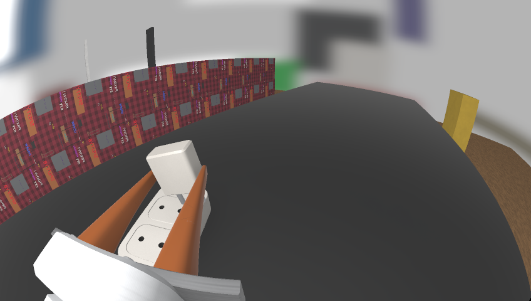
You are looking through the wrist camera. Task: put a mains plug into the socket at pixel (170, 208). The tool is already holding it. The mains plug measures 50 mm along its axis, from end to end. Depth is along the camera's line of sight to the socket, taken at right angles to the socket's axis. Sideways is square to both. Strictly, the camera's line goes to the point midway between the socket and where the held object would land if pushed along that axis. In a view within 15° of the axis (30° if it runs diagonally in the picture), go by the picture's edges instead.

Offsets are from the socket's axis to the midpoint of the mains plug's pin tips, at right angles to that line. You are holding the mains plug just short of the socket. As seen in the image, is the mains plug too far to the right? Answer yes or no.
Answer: Yes
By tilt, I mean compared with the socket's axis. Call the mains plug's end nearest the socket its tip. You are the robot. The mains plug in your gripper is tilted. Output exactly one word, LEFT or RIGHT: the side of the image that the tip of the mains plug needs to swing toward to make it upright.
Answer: LEFT
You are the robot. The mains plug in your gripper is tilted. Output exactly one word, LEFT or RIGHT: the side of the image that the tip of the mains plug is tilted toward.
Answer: RIGHT
